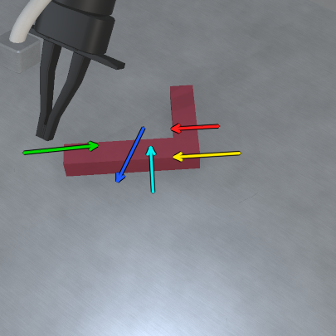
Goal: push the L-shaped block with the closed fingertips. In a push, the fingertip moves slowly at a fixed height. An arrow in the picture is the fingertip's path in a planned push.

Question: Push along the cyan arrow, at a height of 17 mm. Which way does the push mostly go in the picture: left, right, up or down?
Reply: up

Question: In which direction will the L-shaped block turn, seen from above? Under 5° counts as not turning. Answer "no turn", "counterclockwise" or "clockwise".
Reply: no turn
